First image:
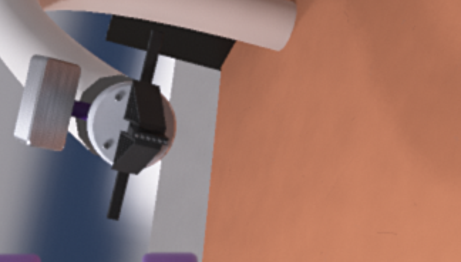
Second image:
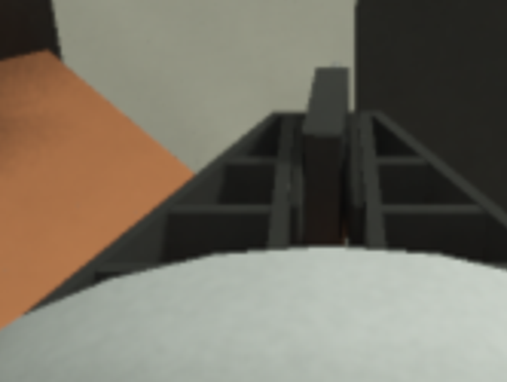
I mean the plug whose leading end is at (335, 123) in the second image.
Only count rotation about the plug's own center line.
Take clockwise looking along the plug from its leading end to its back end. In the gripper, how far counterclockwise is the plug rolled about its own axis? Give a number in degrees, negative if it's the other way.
0
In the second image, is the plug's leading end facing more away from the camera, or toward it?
away
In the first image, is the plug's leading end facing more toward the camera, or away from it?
toward
